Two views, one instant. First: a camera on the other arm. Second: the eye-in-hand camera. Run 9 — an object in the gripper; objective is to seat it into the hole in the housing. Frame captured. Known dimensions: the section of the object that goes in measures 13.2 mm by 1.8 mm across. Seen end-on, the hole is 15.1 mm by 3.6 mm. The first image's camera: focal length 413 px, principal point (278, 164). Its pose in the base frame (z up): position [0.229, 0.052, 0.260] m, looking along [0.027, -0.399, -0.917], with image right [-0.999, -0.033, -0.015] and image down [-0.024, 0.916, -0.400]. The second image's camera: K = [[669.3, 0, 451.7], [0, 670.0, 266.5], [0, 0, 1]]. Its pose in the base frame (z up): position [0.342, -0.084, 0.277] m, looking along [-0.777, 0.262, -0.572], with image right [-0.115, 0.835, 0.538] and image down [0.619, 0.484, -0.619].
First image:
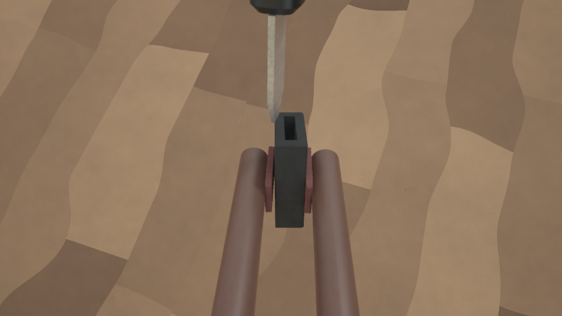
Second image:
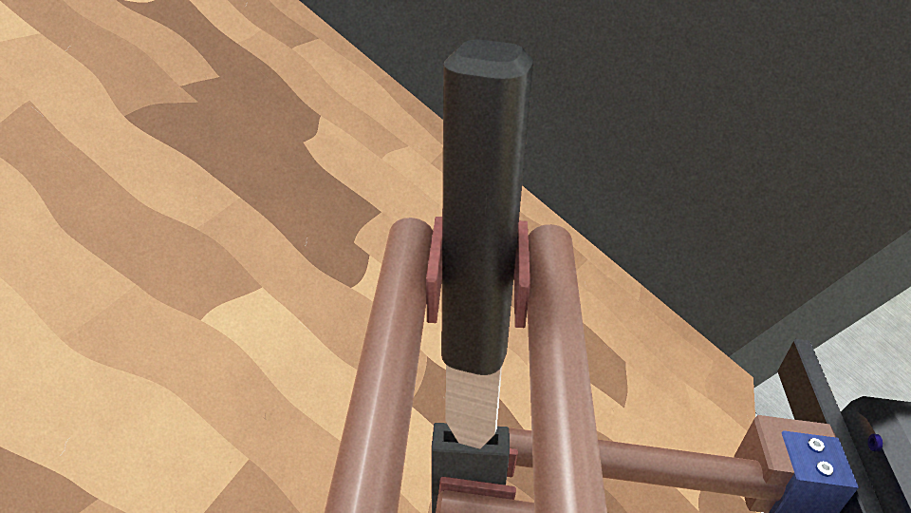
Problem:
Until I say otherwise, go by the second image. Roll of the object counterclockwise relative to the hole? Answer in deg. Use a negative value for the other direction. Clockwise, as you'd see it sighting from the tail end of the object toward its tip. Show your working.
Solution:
Across its tip, its midline runs from (459, 441) to (480, 447)
Matched to the hole, that would run from (458, 444) to (480, 445)
So it's rolled about 15° clockwise
=> -15
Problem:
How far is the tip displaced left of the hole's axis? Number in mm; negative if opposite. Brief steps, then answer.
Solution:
Tip at (469, 444), hole at (470, 437)
Gap along the axis ≈ 3.1 mm
Pushed straight in, it lands at (469, 451)
Its miss has a component of 0.6 px left
Scale that way ≈ 3.71 px/mm
Offset = 0.6 / 3.71 = 0.2 mm
=> 0.2
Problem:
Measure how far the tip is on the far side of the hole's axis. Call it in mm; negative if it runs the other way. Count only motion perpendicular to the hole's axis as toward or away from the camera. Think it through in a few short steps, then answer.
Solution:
The second image: tip at (469, 444), hole at (470, 437)
The first image: tip at (275, 118), hole at (290, 127)
Let g be the gap along the axis, d the offset away from the second image's camera, and s the offset to the right in the second image
s ≈ -0.2 mm
In the second image it looks -1.8 mm out along the axis: 0.6 g + 0.8 d = -1.8
In the first image it looks 2.7 mm out along the axis: 0.87 g + 0.02 d - 0.49 s = 2.7
Solving: g = 3.1 mm, d = -4.6 mm
=> -4.6
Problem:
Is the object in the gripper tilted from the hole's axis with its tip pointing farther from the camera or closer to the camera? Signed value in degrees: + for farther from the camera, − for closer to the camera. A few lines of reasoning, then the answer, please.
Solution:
If it were straight, the object would be seen about 37° from end-on
It's seen about 38° from end-on
Its tail end leans 38 - 37 = 1° farther from the camera, so its tip points closer to the camera
=> -1
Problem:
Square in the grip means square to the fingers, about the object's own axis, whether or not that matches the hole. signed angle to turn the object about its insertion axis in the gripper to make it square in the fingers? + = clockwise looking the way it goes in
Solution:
-15°
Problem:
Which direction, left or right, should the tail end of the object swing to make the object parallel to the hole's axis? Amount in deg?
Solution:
0 degrees
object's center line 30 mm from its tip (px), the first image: (277, 17)
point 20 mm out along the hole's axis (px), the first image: (291, 65)
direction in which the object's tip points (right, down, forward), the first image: [-0.03, 0.82, 0.57]
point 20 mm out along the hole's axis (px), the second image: (473, 388)
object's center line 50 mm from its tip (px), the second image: (477, 300)
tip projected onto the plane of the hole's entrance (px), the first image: (275, 127)
